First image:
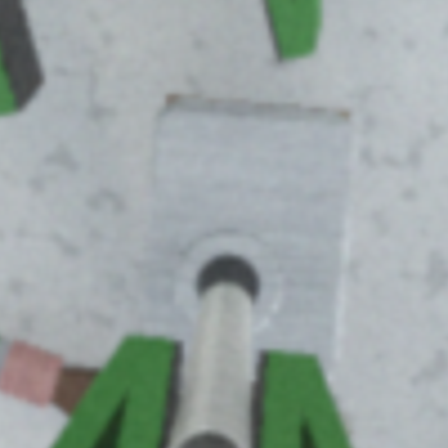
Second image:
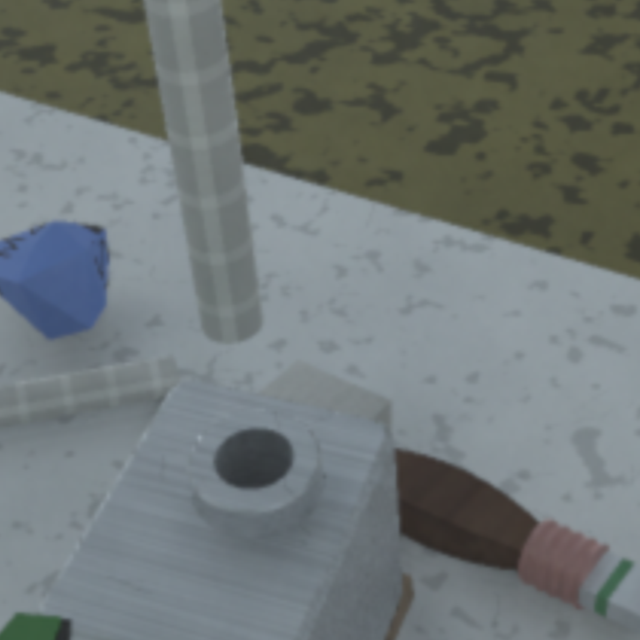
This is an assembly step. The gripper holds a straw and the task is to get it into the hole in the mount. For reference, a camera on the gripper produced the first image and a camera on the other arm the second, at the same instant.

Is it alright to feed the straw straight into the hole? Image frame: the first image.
Yes. It's lined up and straight, so slide it straight in.
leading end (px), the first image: (225, 309)
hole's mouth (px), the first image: (228, 285)
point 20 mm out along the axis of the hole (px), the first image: (225, 306)
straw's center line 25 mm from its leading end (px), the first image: (221, 342)
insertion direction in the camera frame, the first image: [-0.04, 0.09, 1.00]
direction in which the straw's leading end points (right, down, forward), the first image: [-0.04, 0.09, 1.00]
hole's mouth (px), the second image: (254, 458)
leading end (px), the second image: (232, 321)
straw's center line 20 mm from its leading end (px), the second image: (210, 178)
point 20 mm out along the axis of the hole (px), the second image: (235, 339)
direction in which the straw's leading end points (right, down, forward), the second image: [0.06, 0.76, 0.65]
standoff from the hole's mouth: 23 mm
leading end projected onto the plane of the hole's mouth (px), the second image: (253, 458)
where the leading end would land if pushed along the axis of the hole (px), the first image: (228, 284)
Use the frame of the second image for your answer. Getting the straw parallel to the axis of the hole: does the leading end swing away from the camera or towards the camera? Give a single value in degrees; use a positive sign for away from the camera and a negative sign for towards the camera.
0
